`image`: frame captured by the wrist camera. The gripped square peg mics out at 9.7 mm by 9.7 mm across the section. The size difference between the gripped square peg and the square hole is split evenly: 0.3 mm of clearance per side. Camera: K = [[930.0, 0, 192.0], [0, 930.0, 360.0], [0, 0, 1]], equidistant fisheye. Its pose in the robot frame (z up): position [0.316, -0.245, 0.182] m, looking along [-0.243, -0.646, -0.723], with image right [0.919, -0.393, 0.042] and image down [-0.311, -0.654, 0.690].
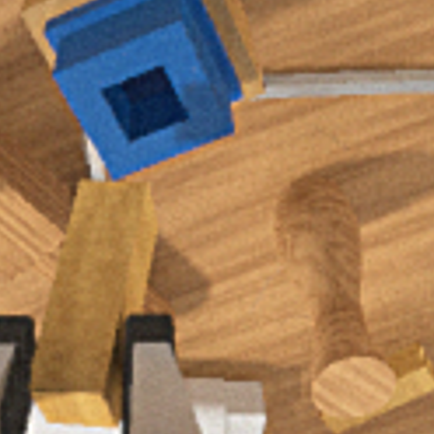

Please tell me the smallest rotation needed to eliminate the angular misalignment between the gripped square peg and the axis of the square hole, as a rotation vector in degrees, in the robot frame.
[-12, 17, 0]

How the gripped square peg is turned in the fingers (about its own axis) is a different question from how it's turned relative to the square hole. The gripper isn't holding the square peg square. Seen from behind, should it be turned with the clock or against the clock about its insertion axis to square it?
It should be turned with the clock.

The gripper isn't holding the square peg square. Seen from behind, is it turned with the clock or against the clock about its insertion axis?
It's turned against the clock.

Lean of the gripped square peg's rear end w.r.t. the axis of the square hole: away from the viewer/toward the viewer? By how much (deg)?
Away, 19 deg

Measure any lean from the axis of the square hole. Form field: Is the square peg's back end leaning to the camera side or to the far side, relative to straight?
The back end leans 19° to the far side.

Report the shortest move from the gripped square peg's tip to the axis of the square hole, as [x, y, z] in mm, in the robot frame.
[6.0, 4.5, 0.0]

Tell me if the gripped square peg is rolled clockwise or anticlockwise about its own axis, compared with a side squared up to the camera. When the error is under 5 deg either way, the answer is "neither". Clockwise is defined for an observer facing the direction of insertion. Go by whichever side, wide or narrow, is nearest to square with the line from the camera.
Anticlockwise

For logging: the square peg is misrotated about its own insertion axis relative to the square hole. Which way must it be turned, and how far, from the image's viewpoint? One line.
counterclockwise 17 degrees

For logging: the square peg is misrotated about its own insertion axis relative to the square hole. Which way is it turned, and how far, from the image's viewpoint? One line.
clockwise 17 degrees

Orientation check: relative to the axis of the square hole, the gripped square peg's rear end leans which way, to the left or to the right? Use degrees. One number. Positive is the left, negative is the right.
+9

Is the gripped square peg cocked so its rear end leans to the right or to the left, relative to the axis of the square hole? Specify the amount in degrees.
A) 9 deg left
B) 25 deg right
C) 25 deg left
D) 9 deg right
A

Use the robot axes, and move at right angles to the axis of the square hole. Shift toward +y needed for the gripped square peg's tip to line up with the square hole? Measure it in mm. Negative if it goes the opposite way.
+4

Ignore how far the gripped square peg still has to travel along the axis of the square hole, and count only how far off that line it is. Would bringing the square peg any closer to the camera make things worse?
No
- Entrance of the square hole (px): [145, 105]
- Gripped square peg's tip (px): [120, 201]
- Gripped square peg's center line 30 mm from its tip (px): [77, 389]
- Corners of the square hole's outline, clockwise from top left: [100, 90], [162, 65], [189, 119], [129, 143]
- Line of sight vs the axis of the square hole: 28 deg
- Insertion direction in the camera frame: [-0.04, -0.69, 0.72]
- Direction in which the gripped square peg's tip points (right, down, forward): [0.14, -0.87, 0.47]
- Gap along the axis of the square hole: 17 mm
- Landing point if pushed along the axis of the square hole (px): [122, 141]
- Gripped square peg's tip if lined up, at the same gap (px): [145, 162]
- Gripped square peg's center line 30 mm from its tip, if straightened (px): [115, 344]
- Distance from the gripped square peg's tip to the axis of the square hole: 7 mm
